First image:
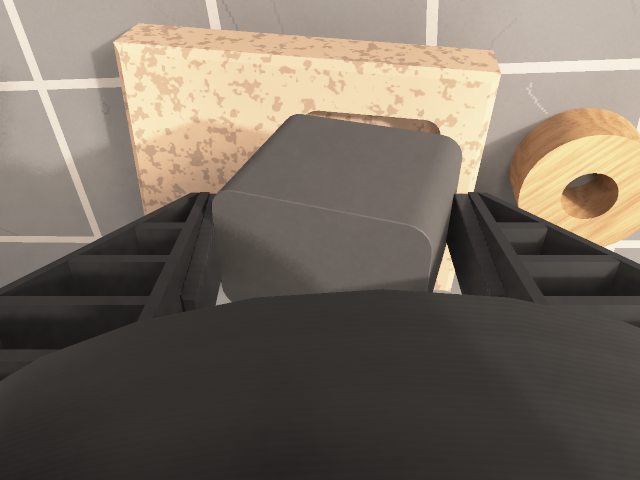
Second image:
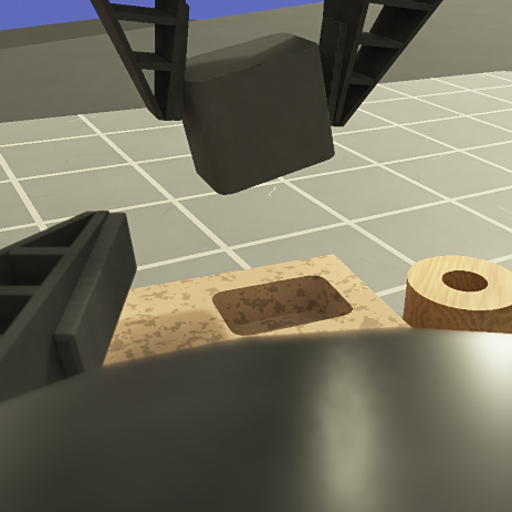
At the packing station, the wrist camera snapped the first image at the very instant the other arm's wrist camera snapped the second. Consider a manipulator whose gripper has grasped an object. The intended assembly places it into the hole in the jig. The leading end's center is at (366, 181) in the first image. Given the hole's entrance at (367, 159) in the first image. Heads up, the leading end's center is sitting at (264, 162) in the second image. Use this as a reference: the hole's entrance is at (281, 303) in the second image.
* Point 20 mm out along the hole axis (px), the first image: (361, 202)
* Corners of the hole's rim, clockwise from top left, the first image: (300, 109), (443, 121), (428, 206), (299, 193)
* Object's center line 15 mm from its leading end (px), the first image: (342, 224)
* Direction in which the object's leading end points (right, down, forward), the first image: [0.33, -0.56, 0.76]
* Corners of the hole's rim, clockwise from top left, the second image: (207, 294), (320, 273), (358, 312), (235, 338)
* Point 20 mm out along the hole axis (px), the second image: (282, 235)
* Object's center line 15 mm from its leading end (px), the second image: (253, 108)
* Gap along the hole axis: 34.9 mm
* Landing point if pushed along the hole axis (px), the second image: (265, 279)
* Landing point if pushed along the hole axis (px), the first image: (375, 106)
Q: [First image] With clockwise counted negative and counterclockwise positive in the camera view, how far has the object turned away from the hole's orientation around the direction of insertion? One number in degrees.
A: +2°
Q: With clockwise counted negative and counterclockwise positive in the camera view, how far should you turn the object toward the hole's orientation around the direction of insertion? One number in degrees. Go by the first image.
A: -2°
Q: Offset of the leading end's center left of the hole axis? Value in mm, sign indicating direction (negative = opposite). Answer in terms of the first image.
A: -0.4
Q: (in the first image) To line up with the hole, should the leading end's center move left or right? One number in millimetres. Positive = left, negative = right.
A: 0.4
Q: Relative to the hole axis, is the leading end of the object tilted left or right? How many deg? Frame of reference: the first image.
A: 12° right
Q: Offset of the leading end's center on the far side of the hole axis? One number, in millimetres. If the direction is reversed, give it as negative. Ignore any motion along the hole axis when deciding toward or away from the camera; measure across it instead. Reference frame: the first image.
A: -14.5
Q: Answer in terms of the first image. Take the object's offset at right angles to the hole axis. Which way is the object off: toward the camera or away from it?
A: Toward the camera, 14.5 mm.
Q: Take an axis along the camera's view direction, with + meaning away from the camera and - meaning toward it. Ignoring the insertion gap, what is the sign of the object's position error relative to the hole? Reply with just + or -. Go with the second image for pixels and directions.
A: +
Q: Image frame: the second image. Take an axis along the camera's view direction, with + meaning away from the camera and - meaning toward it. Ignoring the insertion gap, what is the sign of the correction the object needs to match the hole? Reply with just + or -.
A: -
